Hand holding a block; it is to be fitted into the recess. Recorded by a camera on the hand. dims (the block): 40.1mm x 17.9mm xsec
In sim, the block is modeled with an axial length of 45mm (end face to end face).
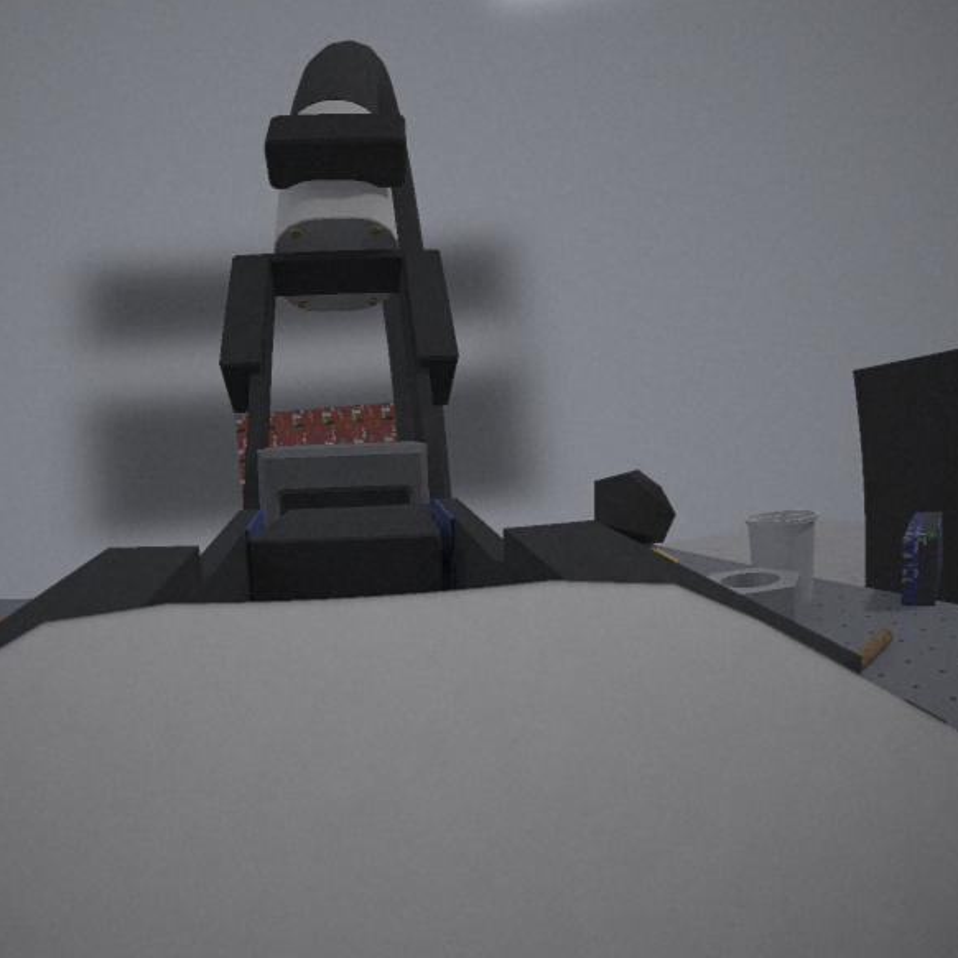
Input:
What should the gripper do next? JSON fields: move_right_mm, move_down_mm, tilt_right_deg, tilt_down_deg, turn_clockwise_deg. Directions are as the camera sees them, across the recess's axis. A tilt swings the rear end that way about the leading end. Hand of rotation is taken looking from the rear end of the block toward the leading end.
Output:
{"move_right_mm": -4.1, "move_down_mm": -0.8, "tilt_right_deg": 6, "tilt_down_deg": 0, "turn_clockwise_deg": 1}
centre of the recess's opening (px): (345, 522)
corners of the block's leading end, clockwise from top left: (289, 511), (429, 505), (432, 564), (293, 569)
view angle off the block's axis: 12 degrees
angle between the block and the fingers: 6 degrees
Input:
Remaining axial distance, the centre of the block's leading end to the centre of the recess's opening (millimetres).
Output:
Can't tell exactly from nearly end-on: roughly 19 to 40 mm. A side view would settle it.
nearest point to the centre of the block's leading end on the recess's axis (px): (345, 535)
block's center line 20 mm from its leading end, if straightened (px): (363, 553)
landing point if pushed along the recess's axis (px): (358, 524)
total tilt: 6 degrees
